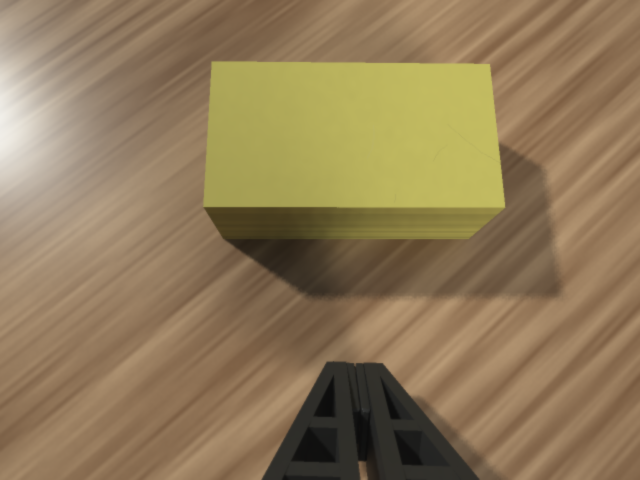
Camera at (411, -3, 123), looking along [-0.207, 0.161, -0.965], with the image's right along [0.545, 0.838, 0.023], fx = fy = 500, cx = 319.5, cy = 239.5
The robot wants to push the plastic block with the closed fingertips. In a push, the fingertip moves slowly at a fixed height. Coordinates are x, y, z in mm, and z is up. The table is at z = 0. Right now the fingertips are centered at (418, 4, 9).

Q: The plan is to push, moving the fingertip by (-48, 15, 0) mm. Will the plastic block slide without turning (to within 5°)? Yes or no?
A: No

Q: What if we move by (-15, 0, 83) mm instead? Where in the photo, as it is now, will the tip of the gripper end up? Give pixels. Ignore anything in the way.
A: (336, 216)
